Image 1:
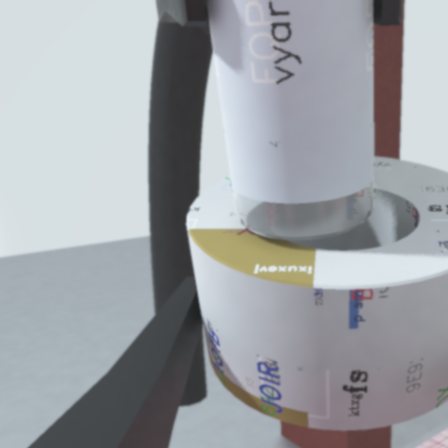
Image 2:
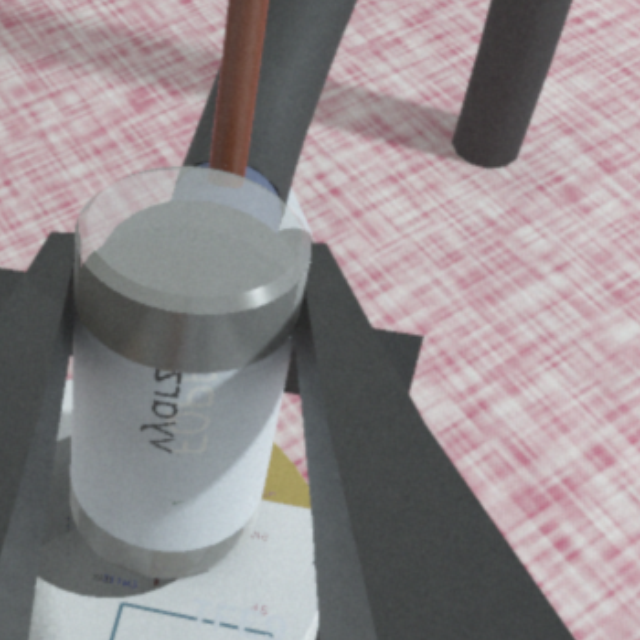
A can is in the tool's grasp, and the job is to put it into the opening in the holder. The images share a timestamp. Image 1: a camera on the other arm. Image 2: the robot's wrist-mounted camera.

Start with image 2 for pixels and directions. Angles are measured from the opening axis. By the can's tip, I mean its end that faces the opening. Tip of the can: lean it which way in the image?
Right

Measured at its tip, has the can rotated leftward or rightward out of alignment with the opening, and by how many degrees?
Leftward, 2°

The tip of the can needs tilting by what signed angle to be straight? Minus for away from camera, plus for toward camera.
+3°

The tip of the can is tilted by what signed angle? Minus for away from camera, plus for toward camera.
-3°

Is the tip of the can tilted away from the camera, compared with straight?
Yes

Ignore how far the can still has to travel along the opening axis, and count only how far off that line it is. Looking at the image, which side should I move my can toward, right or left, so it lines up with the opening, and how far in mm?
Left, 12.0 mm

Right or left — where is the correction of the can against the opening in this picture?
Left

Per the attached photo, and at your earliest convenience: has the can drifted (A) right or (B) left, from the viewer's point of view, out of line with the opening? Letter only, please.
A
